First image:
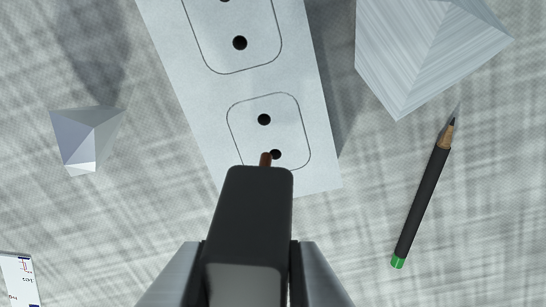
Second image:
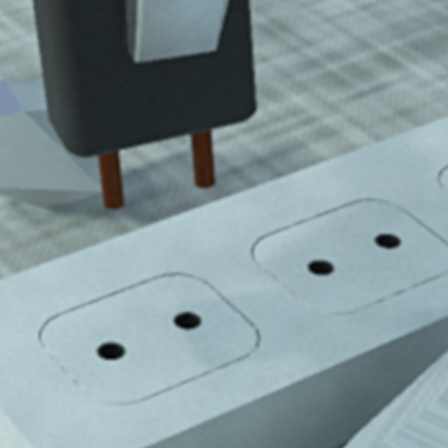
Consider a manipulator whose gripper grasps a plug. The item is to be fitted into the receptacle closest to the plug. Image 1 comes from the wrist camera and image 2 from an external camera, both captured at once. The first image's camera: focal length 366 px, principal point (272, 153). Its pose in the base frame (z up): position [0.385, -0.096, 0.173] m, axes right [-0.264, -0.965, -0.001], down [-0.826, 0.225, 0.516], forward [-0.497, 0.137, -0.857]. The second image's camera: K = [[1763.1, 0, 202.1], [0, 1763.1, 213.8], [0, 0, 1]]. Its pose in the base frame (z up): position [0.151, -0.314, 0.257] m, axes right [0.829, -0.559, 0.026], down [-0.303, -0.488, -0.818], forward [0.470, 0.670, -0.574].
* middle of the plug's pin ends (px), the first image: (266, 176)
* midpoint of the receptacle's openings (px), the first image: (269, 137)
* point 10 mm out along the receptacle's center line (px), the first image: (269, 148)
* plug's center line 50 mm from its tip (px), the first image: (247, 292)
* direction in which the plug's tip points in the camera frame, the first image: [0.09, -0.58, 0.81]
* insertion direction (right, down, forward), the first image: [0.00, -0.52, 0.86]
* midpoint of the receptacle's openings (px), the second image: (149, 335)
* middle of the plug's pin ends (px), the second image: (160, 195)
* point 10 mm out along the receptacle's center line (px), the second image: (150, 298)
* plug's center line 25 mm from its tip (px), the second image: (149, 83)
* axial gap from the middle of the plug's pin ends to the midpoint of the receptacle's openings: 34.7 mm
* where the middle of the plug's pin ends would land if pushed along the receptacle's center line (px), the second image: (158, 331)
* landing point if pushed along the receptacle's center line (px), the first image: (268, 133)

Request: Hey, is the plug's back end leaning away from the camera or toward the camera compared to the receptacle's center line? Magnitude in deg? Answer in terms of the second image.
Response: away, 3.7 degrees

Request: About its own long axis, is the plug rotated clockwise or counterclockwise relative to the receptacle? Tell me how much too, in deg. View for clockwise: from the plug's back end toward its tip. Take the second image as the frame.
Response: clockwise, 15.3 degrees

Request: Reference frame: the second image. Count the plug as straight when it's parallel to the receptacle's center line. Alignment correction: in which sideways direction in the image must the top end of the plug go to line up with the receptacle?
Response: Right

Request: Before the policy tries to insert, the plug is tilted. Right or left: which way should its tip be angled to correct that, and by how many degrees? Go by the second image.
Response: Left, 5.6 degrees

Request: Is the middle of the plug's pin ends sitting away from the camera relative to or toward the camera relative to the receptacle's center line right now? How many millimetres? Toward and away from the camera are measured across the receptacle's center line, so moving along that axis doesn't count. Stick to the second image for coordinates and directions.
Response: away, 1.4 mm

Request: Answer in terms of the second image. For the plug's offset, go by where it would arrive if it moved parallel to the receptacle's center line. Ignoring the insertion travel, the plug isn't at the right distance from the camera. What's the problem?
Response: It's too far from the camera.

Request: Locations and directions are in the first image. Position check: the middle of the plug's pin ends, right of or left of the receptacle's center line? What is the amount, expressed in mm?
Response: left, 0.9 mm

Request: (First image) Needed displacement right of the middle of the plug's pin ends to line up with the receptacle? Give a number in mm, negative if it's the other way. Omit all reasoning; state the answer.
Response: +0.9

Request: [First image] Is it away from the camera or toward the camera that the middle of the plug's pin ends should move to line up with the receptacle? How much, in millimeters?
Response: away, 2.1 mm

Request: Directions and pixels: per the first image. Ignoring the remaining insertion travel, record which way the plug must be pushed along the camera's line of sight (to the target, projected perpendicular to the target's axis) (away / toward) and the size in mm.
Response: Away, 2.1 mm
